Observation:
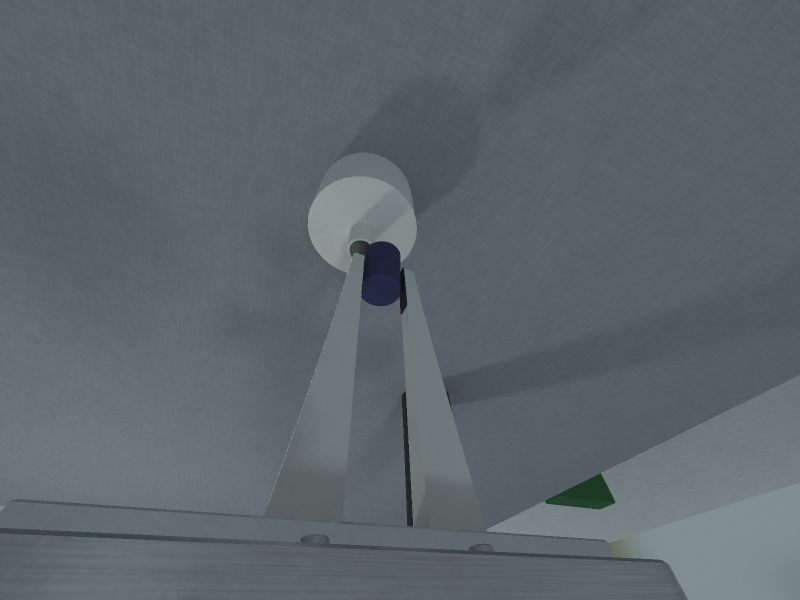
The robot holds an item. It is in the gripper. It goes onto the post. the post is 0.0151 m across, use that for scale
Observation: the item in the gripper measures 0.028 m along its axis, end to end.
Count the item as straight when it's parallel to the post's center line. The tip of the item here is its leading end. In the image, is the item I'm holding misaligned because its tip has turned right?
Yes
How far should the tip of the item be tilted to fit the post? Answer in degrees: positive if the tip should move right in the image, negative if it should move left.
-3°
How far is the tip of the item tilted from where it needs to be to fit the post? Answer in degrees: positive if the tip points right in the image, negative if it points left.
+3°
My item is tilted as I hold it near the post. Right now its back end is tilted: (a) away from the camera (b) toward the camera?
a
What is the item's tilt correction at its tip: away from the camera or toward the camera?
The tip needs 3° away from the camera.
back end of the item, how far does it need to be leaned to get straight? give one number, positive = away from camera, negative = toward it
-3°
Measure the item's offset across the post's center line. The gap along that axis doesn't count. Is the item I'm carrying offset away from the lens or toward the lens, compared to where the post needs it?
It's offset toward the lens.
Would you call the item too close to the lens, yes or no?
Yes
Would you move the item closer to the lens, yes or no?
No
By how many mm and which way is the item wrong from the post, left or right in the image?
11.6 mm right
